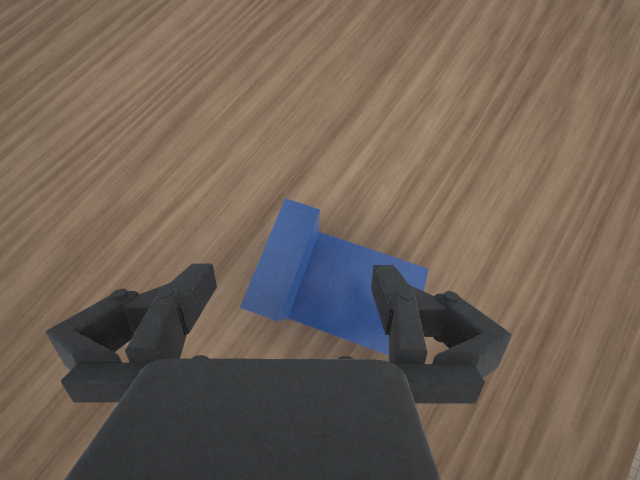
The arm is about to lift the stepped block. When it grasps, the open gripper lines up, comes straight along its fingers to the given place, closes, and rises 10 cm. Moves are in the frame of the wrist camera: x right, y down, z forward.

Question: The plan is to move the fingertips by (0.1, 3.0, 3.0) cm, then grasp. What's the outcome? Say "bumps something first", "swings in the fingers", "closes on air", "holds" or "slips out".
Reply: bumps something first

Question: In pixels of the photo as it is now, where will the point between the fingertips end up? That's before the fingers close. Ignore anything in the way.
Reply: (301, 323)

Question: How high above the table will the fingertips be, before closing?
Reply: 1.5 cm

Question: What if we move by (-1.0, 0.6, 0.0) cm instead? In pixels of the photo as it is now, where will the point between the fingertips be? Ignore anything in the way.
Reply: (269, 289)

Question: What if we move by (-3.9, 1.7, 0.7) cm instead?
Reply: (211, 310)

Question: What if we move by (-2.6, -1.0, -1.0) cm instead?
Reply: (224, 255)

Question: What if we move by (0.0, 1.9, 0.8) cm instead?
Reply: (295, 314)
